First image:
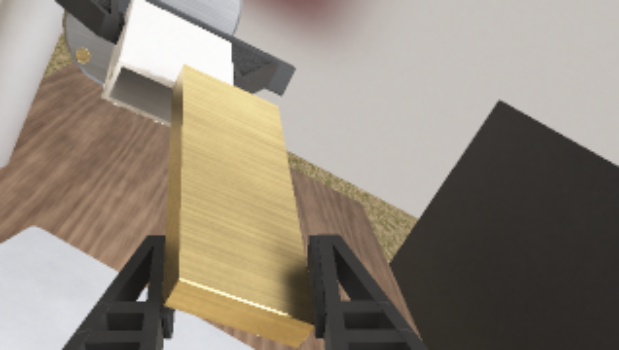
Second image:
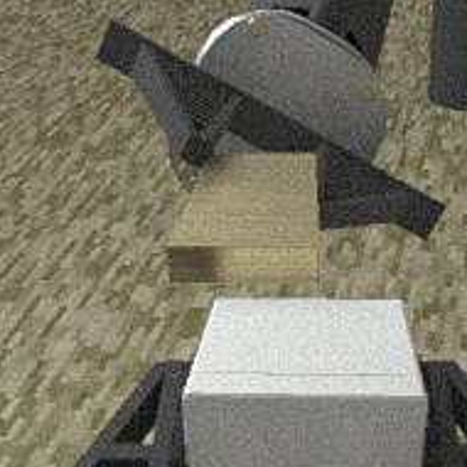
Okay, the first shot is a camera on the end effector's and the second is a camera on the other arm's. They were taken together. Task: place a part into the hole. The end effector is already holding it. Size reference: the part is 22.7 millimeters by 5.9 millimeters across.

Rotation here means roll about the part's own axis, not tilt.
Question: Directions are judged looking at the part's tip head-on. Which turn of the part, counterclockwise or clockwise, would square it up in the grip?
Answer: clockwise

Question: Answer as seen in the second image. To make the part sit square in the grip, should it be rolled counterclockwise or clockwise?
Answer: clockwise
